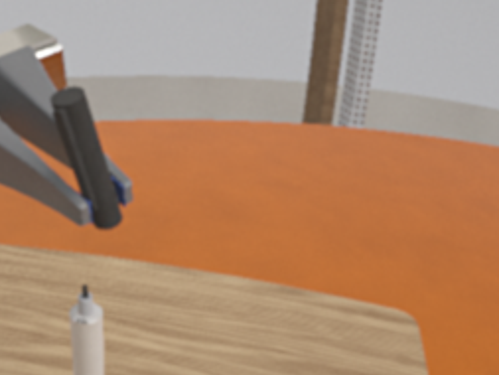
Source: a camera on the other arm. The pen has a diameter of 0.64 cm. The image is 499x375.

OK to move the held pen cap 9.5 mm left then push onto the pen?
Not yet. Tilt the held pen cap's rear end 12.2 degrees right and 7.1 degrees farther from the camera, pivoting on its leading end. Then make that move, and slide it straight on.
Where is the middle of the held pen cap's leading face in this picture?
(107, 220)
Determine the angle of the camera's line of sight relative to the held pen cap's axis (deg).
49.6 degrees
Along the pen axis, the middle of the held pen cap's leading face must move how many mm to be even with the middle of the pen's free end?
31.0 mm
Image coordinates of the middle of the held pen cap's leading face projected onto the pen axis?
(81, 221)
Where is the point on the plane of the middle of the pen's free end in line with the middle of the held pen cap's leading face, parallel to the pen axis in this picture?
(108, 285)
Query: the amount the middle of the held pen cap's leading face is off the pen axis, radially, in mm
9.5 mm
